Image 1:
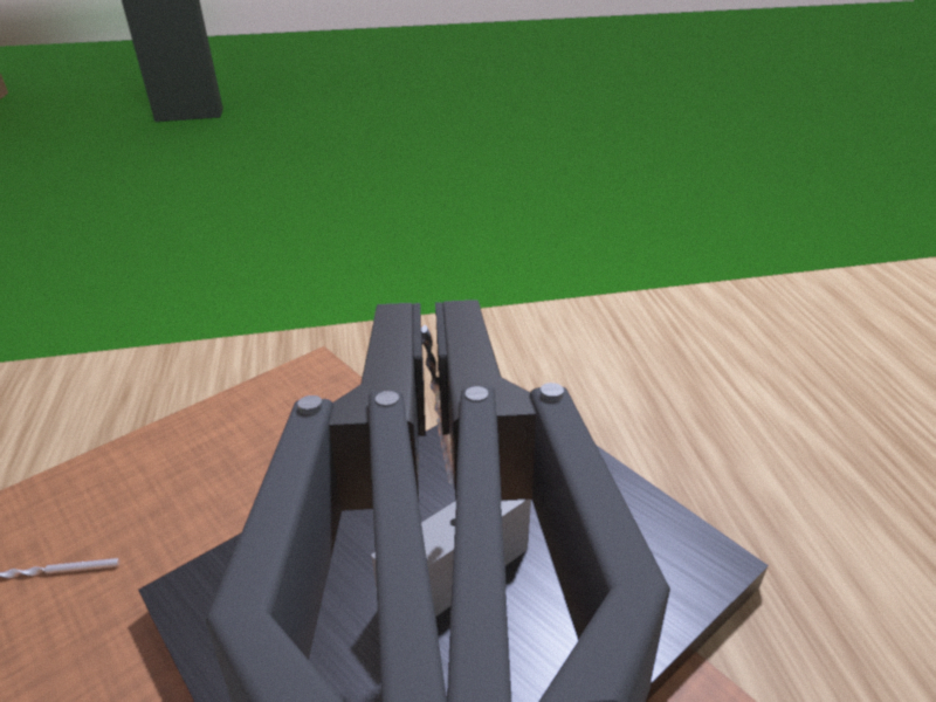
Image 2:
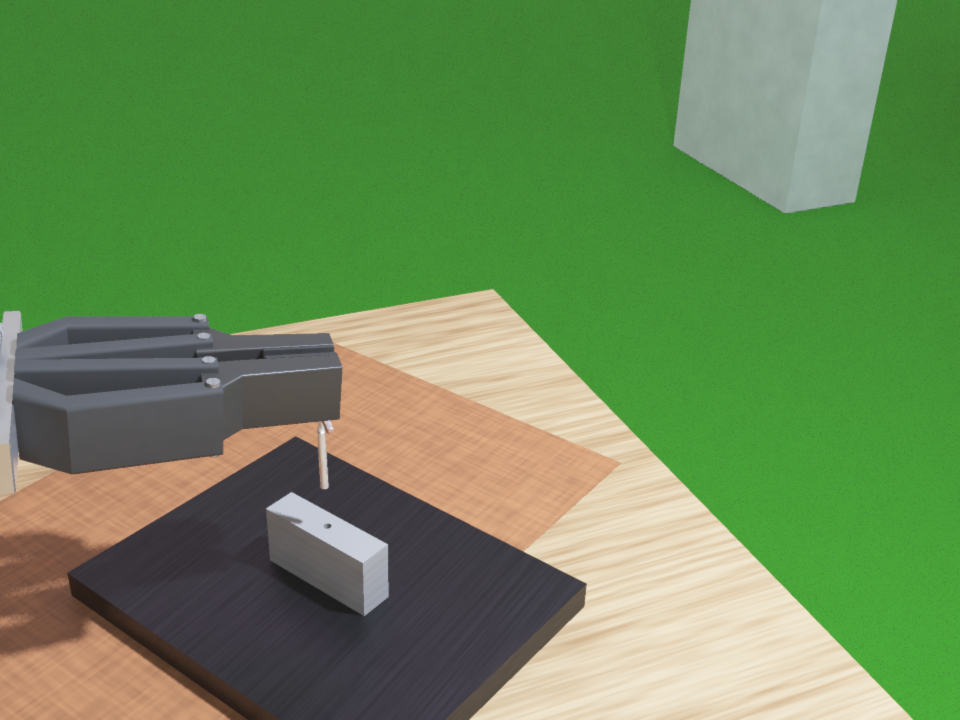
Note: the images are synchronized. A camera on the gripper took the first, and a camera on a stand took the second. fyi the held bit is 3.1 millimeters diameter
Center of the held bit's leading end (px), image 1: (453, 481)
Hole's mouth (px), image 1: (454, 522)
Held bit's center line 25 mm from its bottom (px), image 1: (441, 419)
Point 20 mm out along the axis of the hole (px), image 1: (453, 477)
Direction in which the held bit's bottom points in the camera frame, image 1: [0.12, 0.80, 0.59]
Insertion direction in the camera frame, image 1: [0.01, 0.81, 0.59]
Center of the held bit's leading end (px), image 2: (324, 487)
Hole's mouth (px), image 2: (327, 526)
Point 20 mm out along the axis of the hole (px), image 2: (325, 485)
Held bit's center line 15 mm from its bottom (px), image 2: (322, 454)
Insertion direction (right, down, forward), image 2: [-0.03, 0.86, 0.50]
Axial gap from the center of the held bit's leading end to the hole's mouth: 19 mm
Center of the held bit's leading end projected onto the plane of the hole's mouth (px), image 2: (326, 526)
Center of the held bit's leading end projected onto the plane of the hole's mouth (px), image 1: (455, 523)

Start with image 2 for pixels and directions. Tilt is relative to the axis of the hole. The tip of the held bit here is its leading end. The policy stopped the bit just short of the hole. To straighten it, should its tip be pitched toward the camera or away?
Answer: Its tip should be pitched away from the camera.

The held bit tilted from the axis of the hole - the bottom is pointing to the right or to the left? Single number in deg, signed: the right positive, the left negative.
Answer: 1
